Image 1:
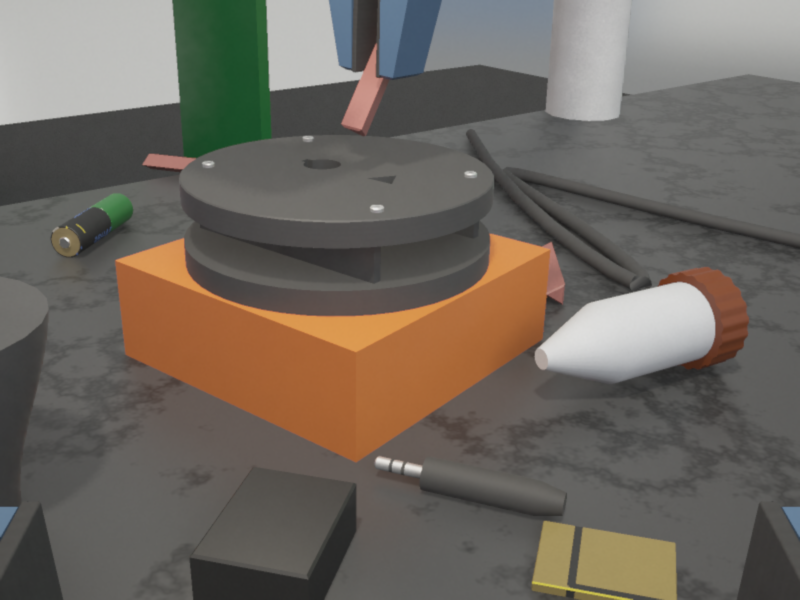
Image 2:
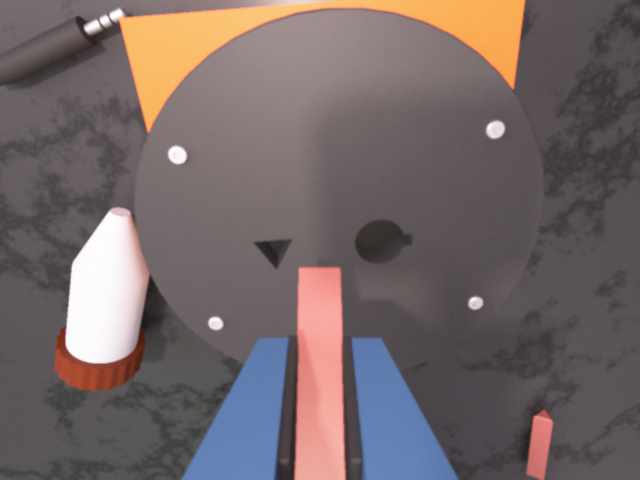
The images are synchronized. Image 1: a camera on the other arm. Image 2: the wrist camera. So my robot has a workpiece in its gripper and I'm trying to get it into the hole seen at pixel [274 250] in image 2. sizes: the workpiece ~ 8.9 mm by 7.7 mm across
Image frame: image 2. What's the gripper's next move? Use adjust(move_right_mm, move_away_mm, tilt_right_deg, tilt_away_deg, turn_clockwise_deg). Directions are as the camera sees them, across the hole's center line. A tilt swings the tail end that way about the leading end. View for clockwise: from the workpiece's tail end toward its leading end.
adjust(-10.9, 2.7, 0, -32, -4)
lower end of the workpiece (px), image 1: (355, 131)
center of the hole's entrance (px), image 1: (385, 179)
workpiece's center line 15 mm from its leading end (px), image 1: (373, 87)
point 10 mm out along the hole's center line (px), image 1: (385, 148)
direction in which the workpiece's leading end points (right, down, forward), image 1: [-0.39, 0.92, -0.01]
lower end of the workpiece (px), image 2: (319, 270)
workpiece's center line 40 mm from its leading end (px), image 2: (320, 473)
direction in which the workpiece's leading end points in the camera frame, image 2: [-0.01, -0.86, 0.51]
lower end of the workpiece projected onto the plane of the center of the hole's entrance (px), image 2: (317, 242)
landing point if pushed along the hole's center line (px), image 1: (355, 173)
